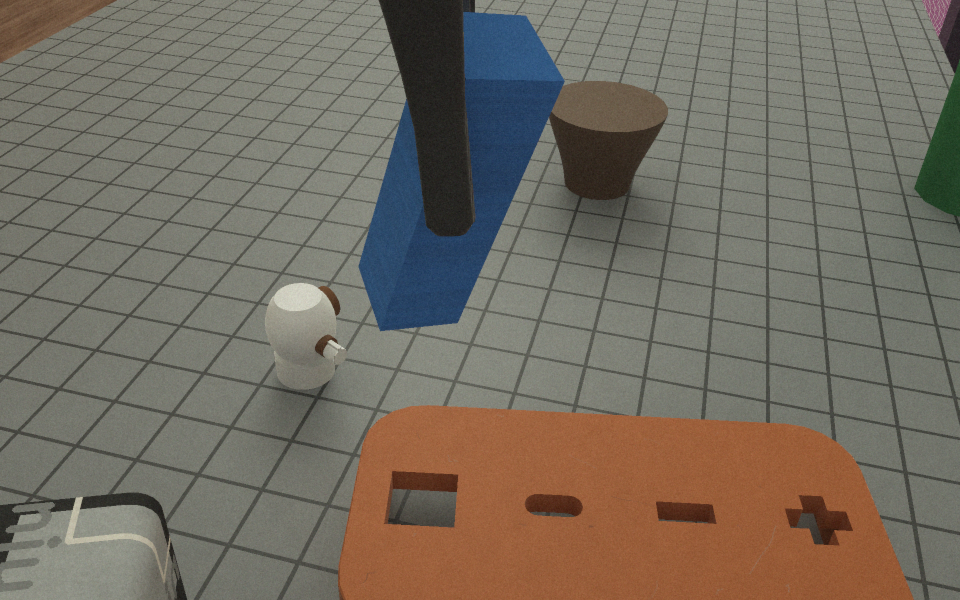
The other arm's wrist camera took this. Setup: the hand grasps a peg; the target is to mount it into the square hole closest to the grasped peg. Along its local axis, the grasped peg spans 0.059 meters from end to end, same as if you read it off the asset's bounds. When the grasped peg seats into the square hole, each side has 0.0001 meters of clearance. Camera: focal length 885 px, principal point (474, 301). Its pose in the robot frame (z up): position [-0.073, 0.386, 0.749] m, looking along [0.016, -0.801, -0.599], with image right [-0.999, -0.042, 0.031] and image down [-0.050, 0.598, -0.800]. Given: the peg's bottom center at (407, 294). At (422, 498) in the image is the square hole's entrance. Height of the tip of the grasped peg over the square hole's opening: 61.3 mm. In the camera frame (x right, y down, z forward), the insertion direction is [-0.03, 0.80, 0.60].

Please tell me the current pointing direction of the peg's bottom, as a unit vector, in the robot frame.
[0.26, -0.20, -0.94]
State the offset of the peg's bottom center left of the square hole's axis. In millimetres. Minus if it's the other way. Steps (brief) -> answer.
Bottom at (407, 294), square hole at (422, 498)
Gap along the axis ≈ 61.3 mm
Pushed straight in, it lands at (411, 501)
Its miss has a component of 10.9 px left
Scale that way ≈ 4.19 px/mm
Offset = 10.9 / 4.19 = 2.6 mm
So: 2.6
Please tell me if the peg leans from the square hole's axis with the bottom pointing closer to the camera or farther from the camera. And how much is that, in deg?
farther, 13°
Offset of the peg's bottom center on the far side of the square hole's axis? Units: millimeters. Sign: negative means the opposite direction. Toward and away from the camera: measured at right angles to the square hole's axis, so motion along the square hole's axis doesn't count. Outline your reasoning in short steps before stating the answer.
Bottom at (407, 294), square hole at (422, 498)
Gap along the axis ≈ 61.3 mm
Pushed straight in, it lands at (411, 501)
Its miss has a component of 2.9 px closer to the camera
Scale that way ≈ 3.26 px/mm
Offset = 2.9 / 3.26 = 0.9 mm
So: -0.9
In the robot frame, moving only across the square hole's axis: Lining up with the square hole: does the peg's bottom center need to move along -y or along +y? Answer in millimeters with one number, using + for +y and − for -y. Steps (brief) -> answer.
Move right ≈ 2.6 mm, along [-0.99, -0.10, 0.00]
Move farther from the camera ≈ 0.9 mm, along [0.10, -0.99, 0.00]
y: 2.6 × -0.1 + 0.9 × -0.99 = -1.2 mm
So: -1.2
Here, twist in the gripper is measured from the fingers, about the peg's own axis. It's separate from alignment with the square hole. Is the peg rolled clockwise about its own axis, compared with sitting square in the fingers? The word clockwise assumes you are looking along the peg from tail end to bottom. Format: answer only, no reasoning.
no
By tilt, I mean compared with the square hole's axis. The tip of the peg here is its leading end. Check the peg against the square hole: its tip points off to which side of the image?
Left
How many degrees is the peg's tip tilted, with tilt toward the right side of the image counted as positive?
-14°
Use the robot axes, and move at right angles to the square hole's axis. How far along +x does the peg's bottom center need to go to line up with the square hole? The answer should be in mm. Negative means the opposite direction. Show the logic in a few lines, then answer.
Move right ≈ 2.6 mm, along [-0.99, -0.10, 0.00]
Move farther from the camera ≈ 0.9 mm, along [0.10, -0.99, 0.00]
x: 2.6 × -0.99 + 0.9 × 0.1 = -2.5 mm
So: -2.5
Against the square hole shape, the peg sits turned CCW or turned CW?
CCW
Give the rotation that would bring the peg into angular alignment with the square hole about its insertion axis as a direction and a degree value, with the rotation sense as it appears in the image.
clockwise 24 deg
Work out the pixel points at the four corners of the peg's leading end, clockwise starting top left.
(358, 266), (433, 261), (457, 323), (380, 331)
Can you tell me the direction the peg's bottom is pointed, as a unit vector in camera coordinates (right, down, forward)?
[-0.28, 0.62, 0.73]
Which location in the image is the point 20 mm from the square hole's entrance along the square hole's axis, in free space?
(421, 439)
